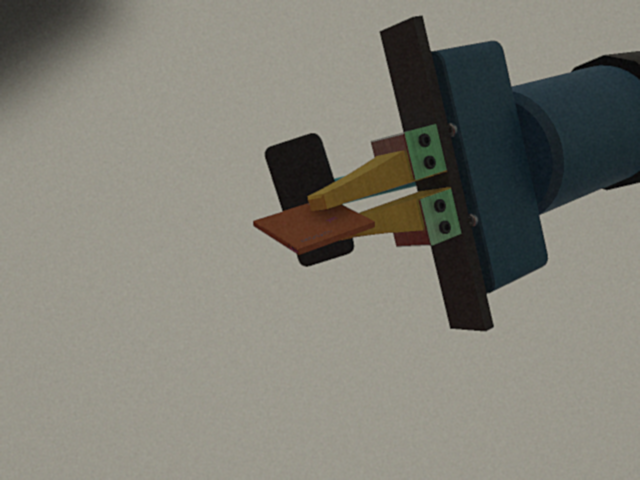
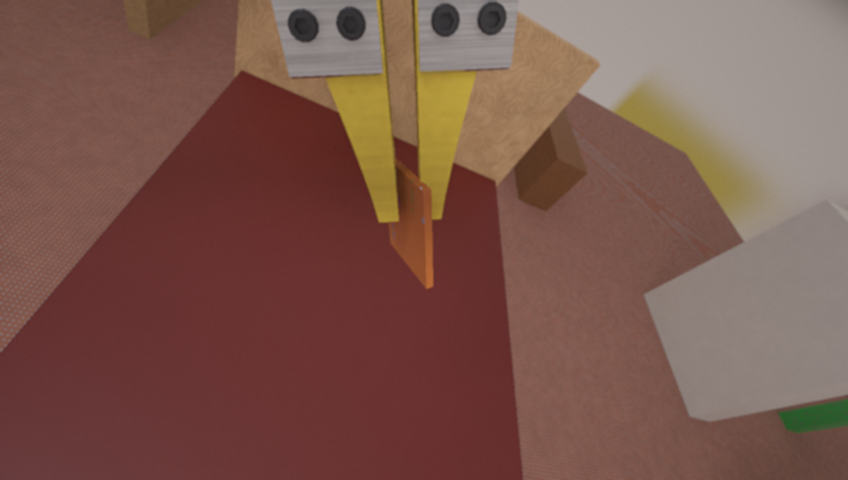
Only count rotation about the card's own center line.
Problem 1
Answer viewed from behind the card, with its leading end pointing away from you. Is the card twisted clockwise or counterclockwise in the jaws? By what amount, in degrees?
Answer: 25.5° counterclockwise

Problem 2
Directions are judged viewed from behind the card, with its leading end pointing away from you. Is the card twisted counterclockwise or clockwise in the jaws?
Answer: Counterclockwise

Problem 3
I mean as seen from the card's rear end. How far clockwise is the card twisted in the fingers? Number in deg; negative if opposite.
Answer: -25.5
